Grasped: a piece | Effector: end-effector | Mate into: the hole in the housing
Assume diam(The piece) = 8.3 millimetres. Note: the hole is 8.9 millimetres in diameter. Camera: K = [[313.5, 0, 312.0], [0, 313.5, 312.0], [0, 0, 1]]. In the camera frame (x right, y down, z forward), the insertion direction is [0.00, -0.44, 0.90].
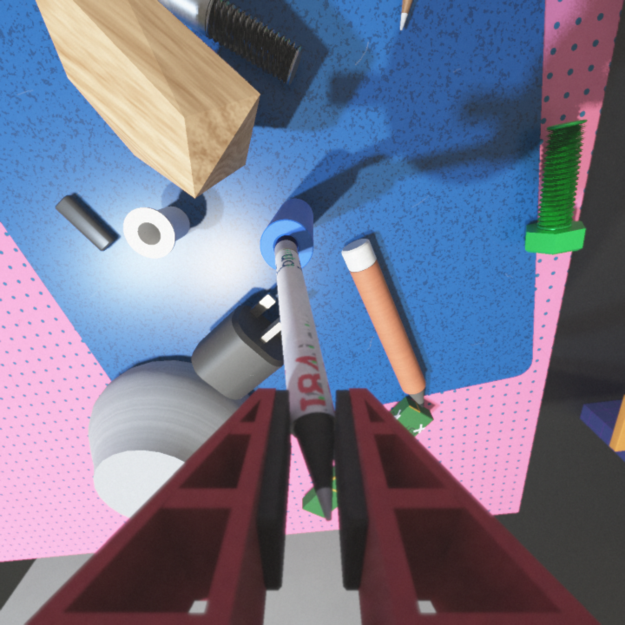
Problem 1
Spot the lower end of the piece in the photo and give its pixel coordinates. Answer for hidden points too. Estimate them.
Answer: [285, 249]
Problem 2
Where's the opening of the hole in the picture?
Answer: [286, 247]
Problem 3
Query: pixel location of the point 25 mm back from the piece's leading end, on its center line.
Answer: [291, 283]
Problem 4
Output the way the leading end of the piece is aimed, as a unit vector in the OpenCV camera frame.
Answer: [-0.13, -0.57, 0.81]
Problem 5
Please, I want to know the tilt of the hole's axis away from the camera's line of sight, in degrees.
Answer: 14.9
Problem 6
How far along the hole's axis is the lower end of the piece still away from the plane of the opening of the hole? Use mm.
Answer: Can't tell exactly when looking along the axis: roughly 0 to 6 mm. A side view would settle it.
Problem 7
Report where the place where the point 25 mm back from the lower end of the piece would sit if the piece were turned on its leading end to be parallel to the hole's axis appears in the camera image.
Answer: [279, 271]
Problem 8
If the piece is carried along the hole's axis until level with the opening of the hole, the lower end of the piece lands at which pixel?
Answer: [286, 247]
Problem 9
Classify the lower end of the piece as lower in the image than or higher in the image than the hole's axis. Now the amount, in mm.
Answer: 0.0 mm
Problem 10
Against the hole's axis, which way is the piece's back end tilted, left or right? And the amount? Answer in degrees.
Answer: 7.7° right
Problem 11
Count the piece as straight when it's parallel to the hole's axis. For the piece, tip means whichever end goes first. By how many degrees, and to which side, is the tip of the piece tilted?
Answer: 7.7° to the left
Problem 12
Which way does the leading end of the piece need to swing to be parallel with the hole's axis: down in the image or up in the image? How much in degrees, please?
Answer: 9.2° down
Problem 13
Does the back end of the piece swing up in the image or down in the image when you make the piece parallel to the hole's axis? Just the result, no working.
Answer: up
